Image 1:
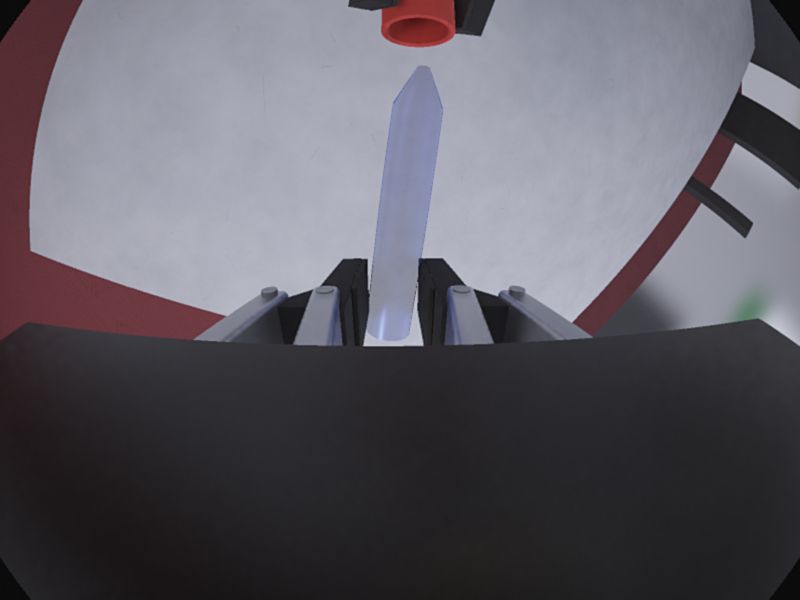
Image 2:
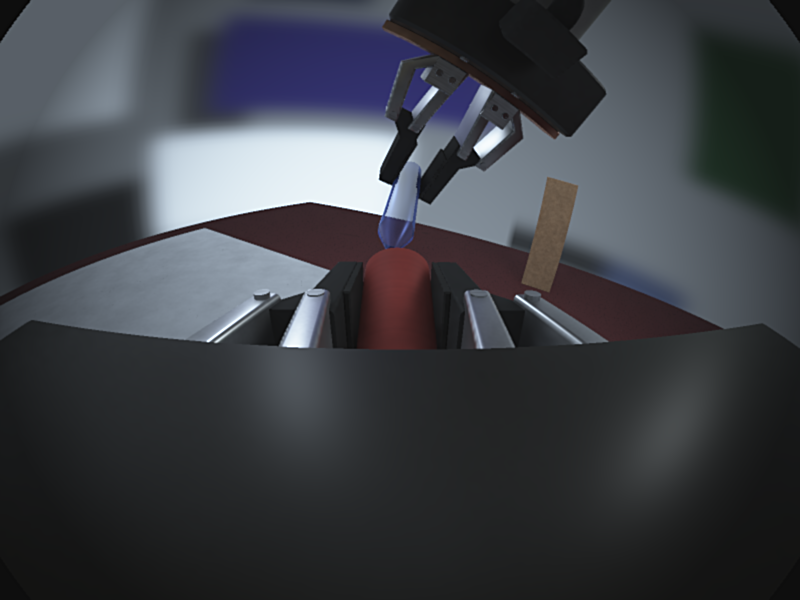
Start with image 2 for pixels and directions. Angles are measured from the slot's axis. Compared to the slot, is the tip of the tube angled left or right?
Left.
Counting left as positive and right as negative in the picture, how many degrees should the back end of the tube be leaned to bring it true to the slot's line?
6°
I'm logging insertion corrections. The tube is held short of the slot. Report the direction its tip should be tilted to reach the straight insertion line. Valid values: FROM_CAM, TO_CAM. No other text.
FROM_CAM
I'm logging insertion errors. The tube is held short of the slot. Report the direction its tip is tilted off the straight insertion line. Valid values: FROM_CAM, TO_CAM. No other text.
TO_CAM
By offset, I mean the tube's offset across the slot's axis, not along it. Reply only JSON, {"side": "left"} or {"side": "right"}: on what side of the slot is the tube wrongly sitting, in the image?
{"side": "left"}
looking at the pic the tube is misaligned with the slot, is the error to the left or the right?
to the left
